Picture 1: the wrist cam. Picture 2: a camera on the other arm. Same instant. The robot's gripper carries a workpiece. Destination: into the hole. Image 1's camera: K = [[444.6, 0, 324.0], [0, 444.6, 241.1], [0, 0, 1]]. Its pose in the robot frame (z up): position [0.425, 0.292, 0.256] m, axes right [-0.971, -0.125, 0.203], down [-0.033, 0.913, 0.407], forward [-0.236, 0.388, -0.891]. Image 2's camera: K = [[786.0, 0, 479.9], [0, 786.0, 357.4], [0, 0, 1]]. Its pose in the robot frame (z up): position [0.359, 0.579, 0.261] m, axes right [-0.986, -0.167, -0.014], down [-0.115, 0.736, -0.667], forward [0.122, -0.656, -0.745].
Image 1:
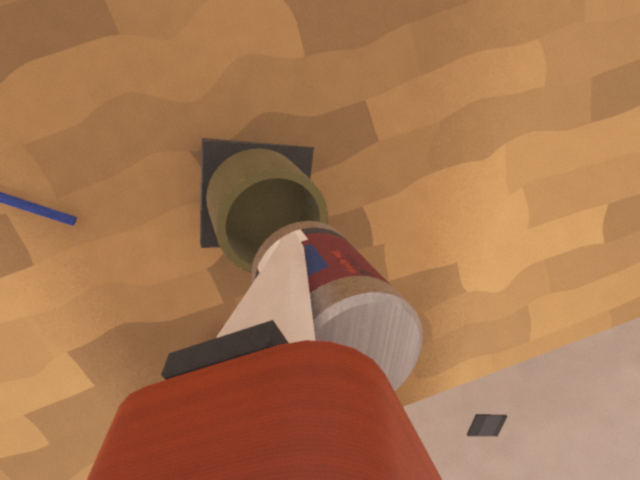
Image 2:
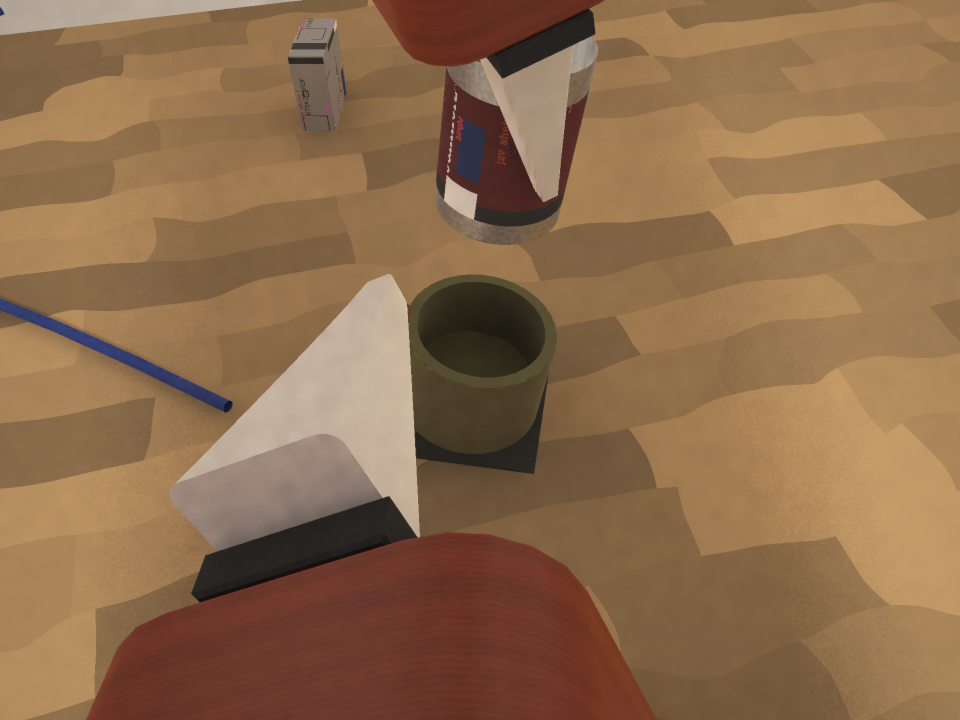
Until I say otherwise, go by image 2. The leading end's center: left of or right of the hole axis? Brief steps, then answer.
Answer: Leading end at (496, 208), hole at (481, 327)
Gap along the axis ≈ 53.9 mm
Pushed straight in, it lands at (477, 319)
Its miss has a component of 5.6 px left
Scale that way ≈ 2.63 px/mm
Offset = 5.6 / 2.63 = 2.1 mm
Answer: left
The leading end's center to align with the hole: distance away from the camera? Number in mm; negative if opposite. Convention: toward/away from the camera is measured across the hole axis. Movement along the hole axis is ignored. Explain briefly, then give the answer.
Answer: Image 2: leading end at (496, 208), hole at (481, 327)
Image 1: leading end at (301, 267), hole at (274, 224)
Let g be the gap along the axis, d the offset away from image 2's camera, and s the offset to the right in image 2
s ≈ -2.1 mm
In image 2 it looks 39.5 mm out along the axis: 0.69 g + 0.73 d = 39.5
In image 1 it looks 20.2 mm out along the axis: 0.44 g - 0.76 d + 0.47 s = 20.2
Solving: g = 53.8 mm, d = 3.3 mm
Answer: -3.3
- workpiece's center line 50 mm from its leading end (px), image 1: (348, 339)
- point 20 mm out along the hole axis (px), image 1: (284, 240)
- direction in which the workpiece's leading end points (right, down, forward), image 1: [-0.33, -0.38, 0.86]
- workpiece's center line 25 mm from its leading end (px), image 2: (507, 142)
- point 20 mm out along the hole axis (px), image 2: (488, 289)
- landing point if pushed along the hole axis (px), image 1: (270, 218)
